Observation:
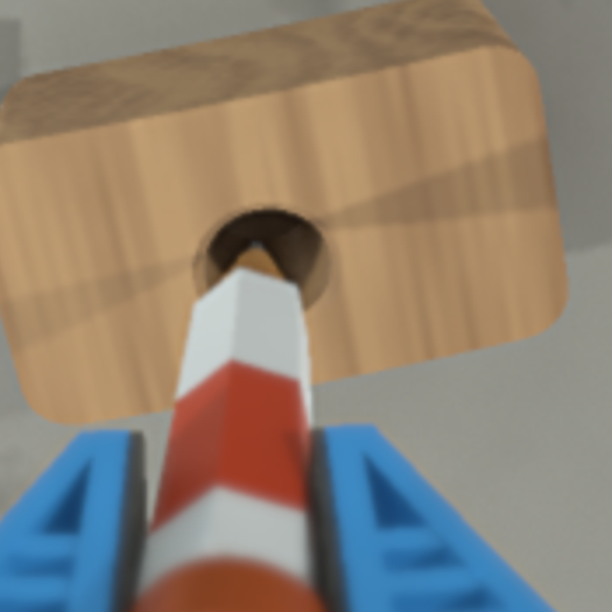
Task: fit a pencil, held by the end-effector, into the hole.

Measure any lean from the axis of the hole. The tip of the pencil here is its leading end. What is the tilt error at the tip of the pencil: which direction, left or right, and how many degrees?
Right, 2°
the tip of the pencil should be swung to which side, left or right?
left
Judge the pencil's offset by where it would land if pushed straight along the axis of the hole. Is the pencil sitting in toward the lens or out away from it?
in
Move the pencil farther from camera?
Yes
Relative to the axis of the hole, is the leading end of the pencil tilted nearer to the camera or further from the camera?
Further
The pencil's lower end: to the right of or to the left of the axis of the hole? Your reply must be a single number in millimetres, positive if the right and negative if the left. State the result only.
-1
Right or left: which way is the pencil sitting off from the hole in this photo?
left
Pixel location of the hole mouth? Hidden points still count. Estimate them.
[268, 271]
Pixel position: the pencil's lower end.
[256, 247]
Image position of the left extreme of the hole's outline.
[203, 276]
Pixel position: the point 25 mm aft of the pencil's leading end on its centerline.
[251, 323]
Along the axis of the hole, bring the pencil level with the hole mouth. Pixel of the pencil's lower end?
[255, 233]
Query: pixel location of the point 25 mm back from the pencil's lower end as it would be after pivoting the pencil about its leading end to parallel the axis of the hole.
[263, 353]
